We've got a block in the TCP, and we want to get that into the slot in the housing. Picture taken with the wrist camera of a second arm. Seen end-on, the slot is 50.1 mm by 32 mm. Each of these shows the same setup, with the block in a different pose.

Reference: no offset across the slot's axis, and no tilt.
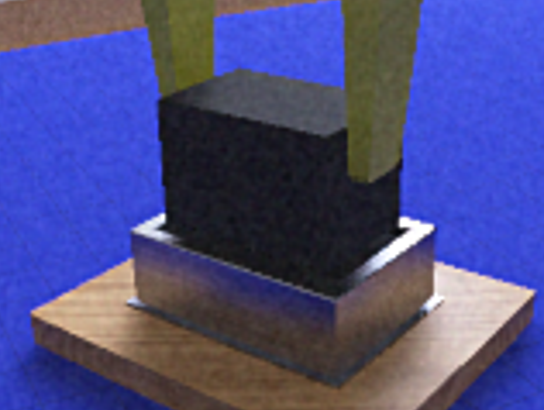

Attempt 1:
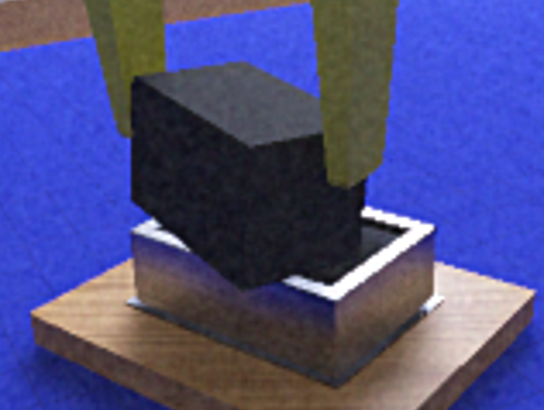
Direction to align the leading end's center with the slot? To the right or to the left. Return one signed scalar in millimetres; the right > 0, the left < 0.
10
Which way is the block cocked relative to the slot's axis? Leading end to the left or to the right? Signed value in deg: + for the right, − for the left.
-5
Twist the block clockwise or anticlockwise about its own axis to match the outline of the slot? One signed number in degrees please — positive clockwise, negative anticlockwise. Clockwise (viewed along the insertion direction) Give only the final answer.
-18
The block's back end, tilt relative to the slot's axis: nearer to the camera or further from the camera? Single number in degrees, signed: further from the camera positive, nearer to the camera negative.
-1
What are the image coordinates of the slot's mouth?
(282, 228)
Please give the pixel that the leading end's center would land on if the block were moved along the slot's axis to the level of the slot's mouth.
(240, 256)

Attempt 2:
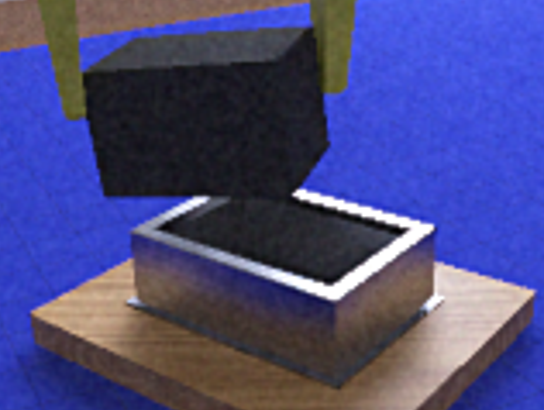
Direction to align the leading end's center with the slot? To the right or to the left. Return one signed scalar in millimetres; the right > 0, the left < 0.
15
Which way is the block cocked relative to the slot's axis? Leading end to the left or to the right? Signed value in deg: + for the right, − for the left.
6
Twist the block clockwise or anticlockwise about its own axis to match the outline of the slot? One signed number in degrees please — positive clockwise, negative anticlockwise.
19
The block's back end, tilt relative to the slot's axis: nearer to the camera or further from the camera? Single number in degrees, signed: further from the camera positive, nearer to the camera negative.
1
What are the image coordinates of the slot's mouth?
(282, 228)
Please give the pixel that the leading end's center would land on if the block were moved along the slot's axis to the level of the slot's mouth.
(221, 219)

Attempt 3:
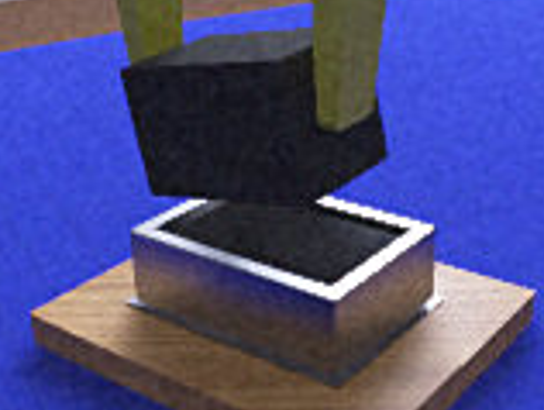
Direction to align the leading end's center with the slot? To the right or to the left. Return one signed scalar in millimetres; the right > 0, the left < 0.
3
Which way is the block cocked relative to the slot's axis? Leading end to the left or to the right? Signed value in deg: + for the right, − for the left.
10
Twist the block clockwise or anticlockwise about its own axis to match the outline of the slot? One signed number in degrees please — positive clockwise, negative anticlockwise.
-2
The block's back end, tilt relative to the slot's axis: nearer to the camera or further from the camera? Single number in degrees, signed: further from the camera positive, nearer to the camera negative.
5
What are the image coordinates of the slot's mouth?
(282, 228)
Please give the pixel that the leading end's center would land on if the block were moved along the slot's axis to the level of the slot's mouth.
(269, 236)

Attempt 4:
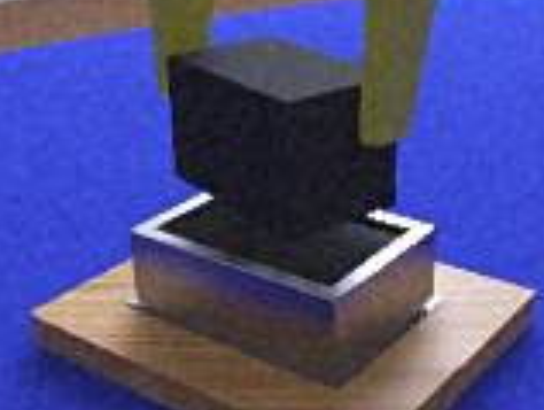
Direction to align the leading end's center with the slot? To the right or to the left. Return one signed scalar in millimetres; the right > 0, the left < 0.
0
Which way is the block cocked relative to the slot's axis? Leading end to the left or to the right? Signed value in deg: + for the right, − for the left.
0
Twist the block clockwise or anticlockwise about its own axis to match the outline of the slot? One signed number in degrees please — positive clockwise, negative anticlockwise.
-17
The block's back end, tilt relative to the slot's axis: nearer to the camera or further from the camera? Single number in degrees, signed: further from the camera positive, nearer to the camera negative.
0
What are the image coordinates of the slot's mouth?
(282, 228)
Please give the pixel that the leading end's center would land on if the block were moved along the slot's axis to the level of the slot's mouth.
(282, 224)

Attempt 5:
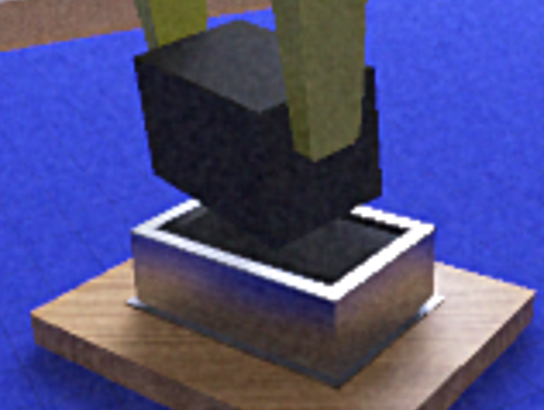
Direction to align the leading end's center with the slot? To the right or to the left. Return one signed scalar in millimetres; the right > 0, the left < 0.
4
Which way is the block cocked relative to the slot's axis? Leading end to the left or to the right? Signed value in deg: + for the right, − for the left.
4
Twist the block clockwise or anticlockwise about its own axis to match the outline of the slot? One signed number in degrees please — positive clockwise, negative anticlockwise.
-15
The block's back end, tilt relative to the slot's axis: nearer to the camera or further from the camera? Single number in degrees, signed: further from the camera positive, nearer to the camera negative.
-6
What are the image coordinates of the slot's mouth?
(282, 228)
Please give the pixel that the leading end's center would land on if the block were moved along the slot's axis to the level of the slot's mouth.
(265, 239)

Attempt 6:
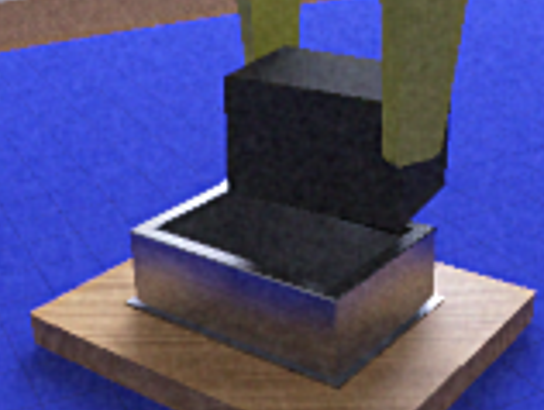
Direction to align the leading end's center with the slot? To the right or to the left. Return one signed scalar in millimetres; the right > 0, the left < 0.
-14
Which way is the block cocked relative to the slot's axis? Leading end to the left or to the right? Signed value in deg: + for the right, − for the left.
-1
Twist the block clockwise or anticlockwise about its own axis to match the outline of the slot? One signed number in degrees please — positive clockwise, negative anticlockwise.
8
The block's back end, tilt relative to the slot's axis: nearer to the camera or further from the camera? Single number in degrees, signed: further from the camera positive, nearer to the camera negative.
-1
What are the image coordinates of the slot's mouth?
(282, 228)
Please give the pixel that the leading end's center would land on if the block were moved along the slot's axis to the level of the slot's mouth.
(337, 195)

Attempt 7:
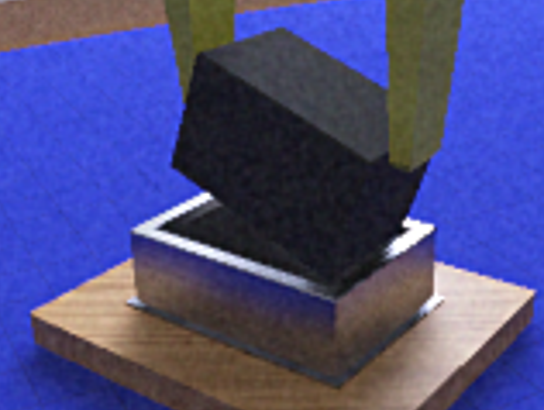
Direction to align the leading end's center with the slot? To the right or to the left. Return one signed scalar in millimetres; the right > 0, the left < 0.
-1
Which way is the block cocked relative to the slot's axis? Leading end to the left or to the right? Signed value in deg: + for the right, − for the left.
-16
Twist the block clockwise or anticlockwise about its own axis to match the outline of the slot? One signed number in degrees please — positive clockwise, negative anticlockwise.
-1
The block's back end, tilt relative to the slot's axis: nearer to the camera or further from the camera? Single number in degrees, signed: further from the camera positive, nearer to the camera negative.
-12
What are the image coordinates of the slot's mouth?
(282, 228)
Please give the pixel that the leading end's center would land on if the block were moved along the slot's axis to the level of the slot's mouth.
(286, 232)
